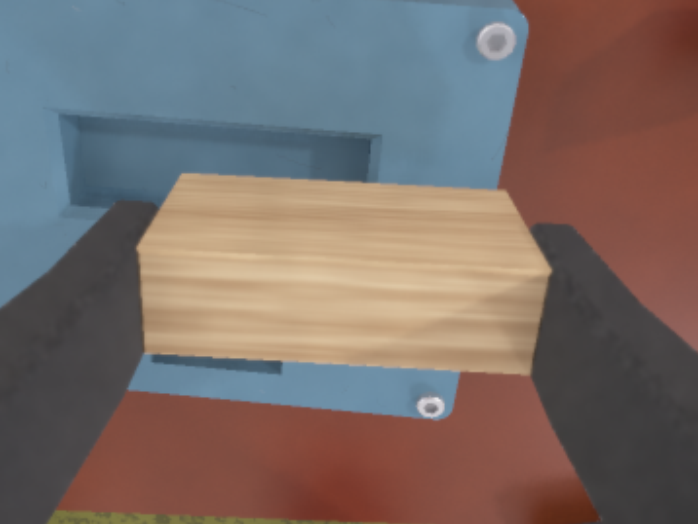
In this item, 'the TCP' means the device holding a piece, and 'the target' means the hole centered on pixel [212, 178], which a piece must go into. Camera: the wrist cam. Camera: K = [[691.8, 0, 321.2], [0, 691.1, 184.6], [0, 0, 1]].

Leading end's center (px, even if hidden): (340, 224)
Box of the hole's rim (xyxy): [53, 117, 371, 235]
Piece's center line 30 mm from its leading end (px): (339, 310)
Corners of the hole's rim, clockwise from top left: (53, 117), (371, 143), (362, 235), (66, 209)
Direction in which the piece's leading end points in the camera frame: [0.03, -0.37, 0.93]
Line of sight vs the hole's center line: 30 degrees
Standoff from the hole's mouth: 10 mm
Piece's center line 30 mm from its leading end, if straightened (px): (331, 328)
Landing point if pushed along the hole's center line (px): (343, 197)
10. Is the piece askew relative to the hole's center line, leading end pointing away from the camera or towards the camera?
Away
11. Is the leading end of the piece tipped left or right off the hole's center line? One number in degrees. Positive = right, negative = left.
-1
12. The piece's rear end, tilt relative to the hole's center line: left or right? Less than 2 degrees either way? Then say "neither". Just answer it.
neither
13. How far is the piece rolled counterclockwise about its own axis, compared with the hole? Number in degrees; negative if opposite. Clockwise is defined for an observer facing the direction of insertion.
+1
